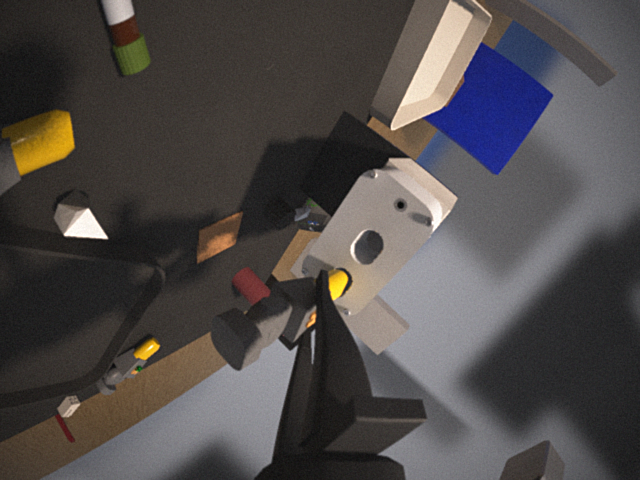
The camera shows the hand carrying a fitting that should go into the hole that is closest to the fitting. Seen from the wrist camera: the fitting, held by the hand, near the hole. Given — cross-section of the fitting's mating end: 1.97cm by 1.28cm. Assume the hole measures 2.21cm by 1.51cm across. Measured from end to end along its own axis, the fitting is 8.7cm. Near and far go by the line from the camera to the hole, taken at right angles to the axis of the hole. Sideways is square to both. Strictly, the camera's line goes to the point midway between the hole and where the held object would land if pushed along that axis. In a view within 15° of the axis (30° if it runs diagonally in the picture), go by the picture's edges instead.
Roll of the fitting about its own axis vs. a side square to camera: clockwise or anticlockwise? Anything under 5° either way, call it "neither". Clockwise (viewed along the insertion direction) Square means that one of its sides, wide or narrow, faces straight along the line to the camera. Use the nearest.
anticlockwise
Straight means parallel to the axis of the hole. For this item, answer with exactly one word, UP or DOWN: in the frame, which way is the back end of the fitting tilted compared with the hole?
UP
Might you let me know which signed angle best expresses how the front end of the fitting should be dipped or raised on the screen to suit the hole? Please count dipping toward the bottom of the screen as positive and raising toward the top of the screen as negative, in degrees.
-5°
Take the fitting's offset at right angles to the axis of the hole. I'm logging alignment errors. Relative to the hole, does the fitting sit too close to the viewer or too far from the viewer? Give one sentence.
It sits too close to the viewer.
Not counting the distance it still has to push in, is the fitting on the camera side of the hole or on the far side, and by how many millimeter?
On the camera side, 2.0 mm.
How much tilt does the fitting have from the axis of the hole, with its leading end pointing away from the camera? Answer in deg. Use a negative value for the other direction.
-1
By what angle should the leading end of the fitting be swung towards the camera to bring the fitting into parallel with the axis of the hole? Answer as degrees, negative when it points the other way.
-1
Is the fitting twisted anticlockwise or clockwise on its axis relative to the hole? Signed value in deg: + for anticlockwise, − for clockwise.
12
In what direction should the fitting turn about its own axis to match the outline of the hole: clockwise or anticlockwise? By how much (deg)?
12° clockwise
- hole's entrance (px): [338, 282]
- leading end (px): [339, 281]
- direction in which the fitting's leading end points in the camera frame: [0.60, -0.20, 0.78]
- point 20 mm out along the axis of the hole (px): [321, 295]
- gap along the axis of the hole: 0.6 mm
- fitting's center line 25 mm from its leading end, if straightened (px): [318, 297]
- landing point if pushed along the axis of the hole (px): [339, 280]
